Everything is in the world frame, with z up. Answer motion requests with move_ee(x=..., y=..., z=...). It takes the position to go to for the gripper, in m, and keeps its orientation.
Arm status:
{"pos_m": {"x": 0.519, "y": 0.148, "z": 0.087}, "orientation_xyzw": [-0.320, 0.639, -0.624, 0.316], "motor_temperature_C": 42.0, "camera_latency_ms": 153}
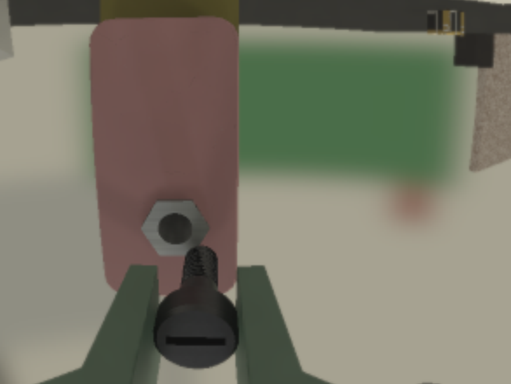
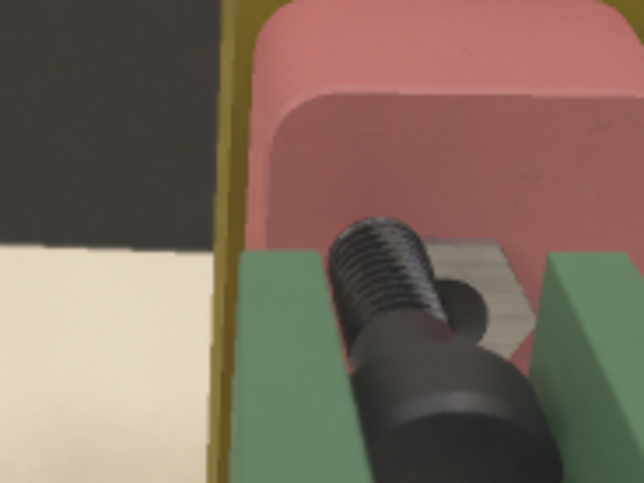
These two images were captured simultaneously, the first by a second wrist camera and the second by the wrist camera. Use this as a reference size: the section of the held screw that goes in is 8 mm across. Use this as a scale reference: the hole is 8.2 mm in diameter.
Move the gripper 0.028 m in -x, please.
move_ee(x=0.491, y=0.148, z=0.087)
